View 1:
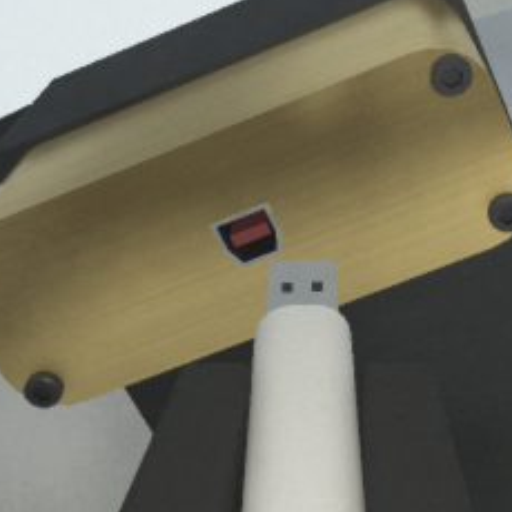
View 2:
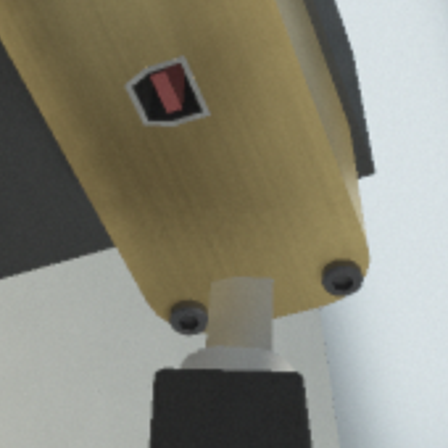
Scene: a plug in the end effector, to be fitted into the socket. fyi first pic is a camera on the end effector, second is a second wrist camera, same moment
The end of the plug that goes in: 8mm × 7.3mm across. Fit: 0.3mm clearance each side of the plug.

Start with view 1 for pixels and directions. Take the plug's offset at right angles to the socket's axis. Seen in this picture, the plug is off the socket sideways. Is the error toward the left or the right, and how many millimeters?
Toward the right, 8 mm
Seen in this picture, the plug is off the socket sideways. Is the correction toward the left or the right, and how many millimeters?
Toward the left, 8 mm
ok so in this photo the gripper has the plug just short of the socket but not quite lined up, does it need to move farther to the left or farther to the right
farther to the left
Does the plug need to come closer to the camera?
No.
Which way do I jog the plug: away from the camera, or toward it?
away
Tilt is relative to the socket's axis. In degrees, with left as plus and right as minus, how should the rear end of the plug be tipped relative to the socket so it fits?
+2°
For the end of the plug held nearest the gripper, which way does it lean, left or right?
right
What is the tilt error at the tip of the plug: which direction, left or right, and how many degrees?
Left, 2°
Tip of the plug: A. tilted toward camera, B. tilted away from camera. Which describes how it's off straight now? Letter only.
A
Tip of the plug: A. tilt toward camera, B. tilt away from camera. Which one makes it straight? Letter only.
B
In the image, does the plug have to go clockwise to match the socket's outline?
No.
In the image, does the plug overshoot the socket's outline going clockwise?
Yes.
